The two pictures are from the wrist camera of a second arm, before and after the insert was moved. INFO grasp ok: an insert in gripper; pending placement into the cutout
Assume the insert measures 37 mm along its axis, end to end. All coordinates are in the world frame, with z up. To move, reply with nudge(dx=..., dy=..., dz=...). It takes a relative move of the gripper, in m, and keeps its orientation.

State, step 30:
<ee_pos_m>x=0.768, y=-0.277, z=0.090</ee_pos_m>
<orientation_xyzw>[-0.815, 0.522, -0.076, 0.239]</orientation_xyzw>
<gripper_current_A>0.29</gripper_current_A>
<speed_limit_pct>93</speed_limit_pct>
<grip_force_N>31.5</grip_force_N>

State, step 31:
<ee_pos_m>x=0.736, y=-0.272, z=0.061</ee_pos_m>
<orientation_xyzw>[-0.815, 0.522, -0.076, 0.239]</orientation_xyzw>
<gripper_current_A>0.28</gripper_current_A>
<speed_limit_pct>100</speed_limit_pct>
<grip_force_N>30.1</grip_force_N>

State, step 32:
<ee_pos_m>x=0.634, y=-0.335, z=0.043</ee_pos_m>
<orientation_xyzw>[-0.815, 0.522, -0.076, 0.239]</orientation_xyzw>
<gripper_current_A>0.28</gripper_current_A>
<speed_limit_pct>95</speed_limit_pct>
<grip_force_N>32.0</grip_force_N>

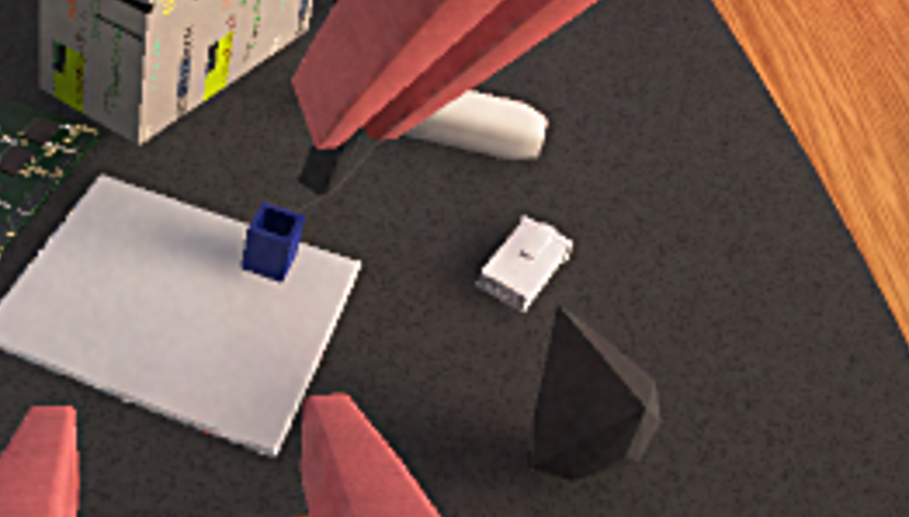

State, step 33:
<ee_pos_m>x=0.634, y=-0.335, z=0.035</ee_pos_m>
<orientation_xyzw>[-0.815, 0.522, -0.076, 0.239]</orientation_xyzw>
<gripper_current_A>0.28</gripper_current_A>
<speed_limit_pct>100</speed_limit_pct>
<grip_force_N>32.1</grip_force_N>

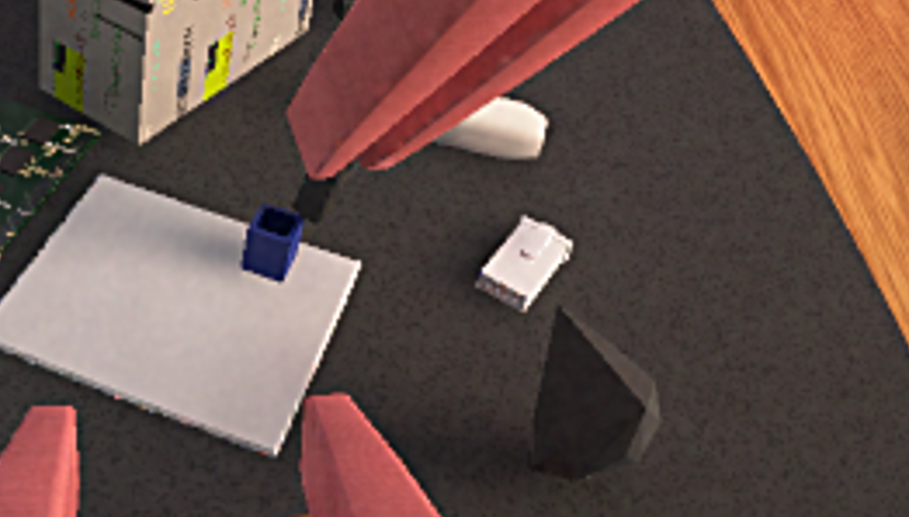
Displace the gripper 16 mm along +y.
nudge(dx=0.000, dy=0.016, dz=0.000)
